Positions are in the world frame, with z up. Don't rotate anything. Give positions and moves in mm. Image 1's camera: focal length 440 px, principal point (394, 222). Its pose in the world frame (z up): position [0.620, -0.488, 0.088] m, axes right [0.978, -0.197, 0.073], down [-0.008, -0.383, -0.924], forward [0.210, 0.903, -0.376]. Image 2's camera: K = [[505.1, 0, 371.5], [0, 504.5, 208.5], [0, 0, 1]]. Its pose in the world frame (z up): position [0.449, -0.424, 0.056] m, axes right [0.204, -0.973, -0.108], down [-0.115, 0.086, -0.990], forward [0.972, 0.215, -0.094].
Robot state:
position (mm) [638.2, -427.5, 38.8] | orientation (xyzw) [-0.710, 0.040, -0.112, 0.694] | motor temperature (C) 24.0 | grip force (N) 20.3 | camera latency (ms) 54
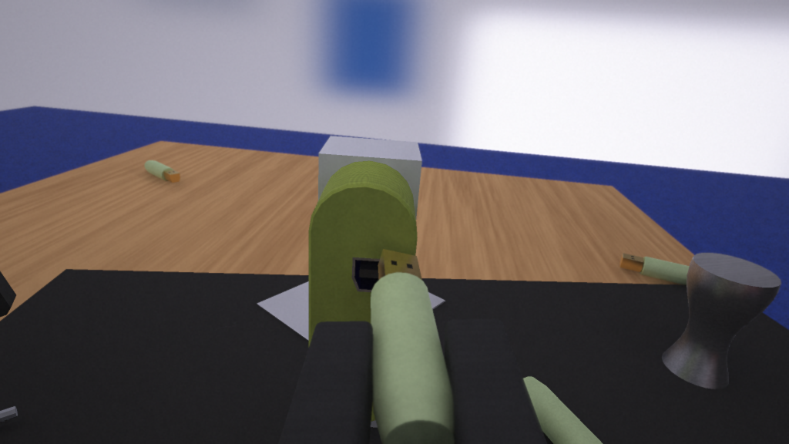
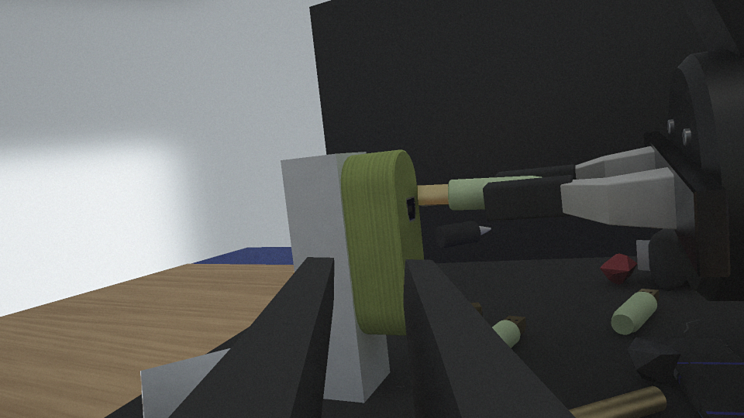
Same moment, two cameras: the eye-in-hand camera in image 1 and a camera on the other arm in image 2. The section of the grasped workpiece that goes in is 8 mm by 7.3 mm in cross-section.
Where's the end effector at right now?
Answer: [638.2, -427.5, 38.8]

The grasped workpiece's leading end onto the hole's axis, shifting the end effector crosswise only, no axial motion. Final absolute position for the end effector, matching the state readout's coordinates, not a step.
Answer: [633.1, -426.5, 34.6]

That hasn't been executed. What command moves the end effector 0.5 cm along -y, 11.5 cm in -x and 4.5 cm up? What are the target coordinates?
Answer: [523.2, -432.5, 83.8]

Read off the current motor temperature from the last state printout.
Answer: 24.0 C
